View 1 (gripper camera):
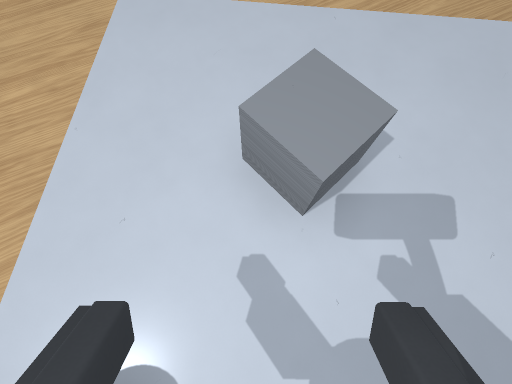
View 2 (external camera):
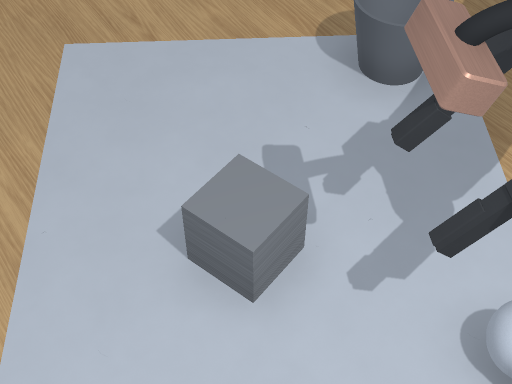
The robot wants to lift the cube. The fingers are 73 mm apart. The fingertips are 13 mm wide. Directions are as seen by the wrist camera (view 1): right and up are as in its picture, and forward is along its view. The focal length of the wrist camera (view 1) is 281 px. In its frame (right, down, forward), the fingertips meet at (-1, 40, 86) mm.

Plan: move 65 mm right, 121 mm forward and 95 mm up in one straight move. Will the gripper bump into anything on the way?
Yes

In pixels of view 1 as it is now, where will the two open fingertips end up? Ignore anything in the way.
(293, 116) and (392, 117)

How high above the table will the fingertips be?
18 mm

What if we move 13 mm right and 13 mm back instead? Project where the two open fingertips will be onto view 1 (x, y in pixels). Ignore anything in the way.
(160, 345) and (442, 346)

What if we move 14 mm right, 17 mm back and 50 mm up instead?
(158, 149) and (454, 152)

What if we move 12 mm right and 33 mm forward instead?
(195, 285) and (368, 286)
